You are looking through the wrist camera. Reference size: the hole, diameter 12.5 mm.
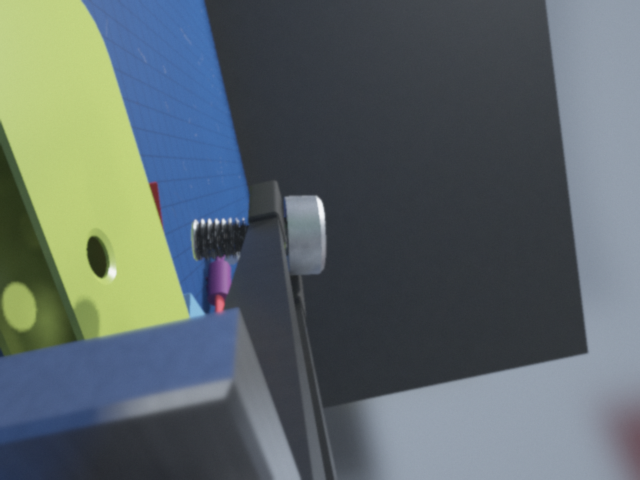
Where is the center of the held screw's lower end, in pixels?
[194, 240]
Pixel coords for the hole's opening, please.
[101, 256]
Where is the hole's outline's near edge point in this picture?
[90, 258]
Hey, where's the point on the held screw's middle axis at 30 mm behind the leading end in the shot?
[300, 235]
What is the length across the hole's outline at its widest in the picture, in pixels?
45 px
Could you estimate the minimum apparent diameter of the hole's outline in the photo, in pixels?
21 px
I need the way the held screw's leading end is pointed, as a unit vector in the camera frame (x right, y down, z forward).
[-0.99, 0.05, -0.12]
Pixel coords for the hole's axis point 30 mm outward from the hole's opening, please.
[206, 234]
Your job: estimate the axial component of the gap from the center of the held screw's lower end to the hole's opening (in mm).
25.8 mm
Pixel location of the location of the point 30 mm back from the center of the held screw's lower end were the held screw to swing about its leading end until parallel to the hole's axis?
[298, 218]
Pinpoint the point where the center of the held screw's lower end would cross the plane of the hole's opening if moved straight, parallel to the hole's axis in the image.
[106, 259]
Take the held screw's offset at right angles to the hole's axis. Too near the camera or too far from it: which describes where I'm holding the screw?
Too far from it.
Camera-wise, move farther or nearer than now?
Nearer
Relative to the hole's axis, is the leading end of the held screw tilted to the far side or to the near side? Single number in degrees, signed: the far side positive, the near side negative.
-7
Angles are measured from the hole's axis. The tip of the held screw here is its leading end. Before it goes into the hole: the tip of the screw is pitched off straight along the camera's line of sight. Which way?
Toward the lens
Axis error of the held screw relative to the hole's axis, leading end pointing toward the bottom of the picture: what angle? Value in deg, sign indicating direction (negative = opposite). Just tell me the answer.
-9
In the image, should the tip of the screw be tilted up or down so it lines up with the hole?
down
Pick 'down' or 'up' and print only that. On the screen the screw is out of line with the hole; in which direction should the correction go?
up
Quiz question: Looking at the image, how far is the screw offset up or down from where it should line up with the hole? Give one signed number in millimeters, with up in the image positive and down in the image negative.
-1.1 mm
